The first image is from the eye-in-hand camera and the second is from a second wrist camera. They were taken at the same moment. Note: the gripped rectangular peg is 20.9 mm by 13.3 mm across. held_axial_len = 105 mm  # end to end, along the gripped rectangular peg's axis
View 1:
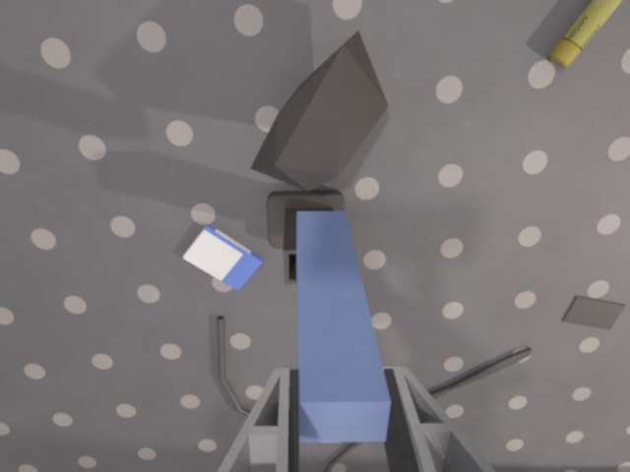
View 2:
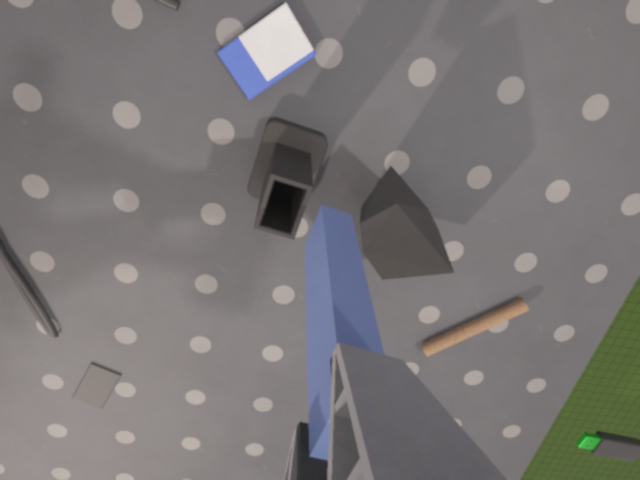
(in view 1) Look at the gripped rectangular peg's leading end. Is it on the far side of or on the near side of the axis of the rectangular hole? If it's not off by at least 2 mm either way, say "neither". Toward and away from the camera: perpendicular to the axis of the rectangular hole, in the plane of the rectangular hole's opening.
near side
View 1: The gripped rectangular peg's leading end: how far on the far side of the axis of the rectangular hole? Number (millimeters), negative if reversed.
-20.9
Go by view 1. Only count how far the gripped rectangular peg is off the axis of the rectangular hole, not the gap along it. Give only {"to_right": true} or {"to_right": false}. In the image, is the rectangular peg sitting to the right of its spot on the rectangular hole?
{"to_right": true}
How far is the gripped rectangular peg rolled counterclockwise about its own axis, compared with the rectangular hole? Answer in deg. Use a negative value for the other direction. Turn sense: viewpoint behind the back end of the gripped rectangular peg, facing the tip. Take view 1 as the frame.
-2
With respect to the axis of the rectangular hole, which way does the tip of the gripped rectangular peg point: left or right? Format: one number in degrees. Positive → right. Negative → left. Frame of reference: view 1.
0
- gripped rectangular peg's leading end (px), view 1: [320, 225]
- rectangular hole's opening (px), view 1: [311, 267]
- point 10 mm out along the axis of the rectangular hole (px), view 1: [312, 278]
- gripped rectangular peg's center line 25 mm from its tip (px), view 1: [323, 253]
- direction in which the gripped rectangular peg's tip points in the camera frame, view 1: [-0.04, -0.46, 0.89]
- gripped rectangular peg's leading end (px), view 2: [327, 230]
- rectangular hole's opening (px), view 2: [283, 208]
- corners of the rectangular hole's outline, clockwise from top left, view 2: [274, 180], [306, 190], [290, 234], [260, 225]
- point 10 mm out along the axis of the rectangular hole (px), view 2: [282, 218]
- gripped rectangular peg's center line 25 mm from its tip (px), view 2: [331, 259]
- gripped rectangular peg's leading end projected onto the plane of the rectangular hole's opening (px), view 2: [327, 230]
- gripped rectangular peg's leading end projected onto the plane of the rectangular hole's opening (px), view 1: [320, 225]
